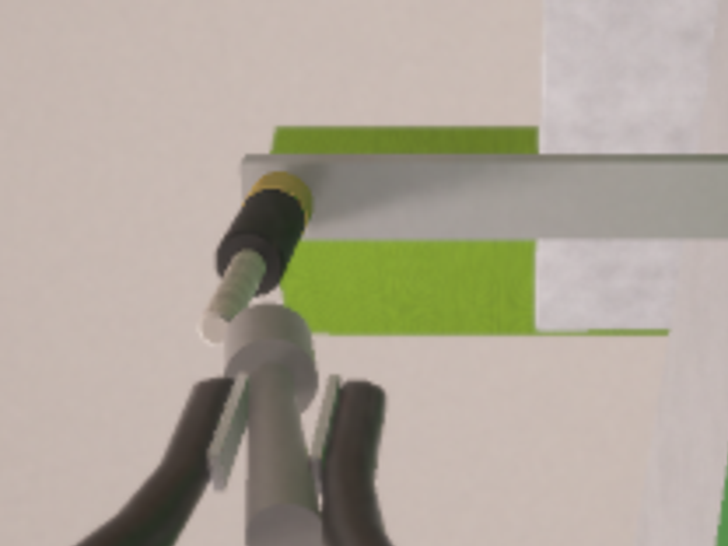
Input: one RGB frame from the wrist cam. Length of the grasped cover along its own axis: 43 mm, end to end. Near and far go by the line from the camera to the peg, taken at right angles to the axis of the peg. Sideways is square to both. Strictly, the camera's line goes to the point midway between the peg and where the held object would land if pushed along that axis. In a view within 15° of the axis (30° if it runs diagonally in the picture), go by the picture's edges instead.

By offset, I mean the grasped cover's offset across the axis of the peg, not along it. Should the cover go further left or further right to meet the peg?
left
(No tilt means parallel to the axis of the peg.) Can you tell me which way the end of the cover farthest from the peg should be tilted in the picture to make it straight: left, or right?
Left
